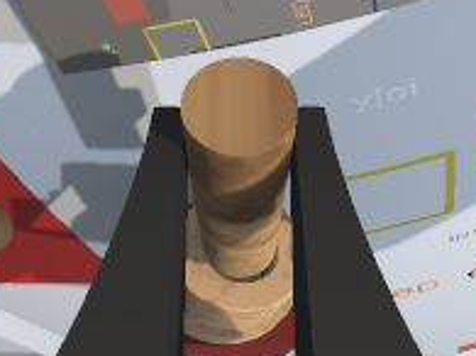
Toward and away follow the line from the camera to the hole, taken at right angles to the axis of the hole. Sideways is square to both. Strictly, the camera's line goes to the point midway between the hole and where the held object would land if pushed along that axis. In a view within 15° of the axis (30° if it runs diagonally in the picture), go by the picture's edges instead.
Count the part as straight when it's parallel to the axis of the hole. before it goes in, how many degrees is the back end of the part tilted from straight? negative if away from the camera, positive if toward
+11°
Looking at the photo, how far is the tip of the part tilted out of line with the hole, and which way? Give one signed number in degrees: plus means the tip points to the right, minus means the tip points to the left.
8°
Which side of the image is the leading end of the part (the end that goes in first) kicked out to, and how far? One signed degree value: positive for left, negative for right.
-8°
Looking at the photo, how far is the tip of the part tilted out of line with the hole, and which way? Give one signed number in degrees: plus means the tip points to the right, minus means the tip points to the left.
8°
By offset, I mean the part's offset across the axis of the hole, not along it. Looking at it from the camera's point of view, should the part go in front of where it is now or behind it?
behind
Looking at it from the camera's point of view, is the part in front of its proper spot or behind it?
front
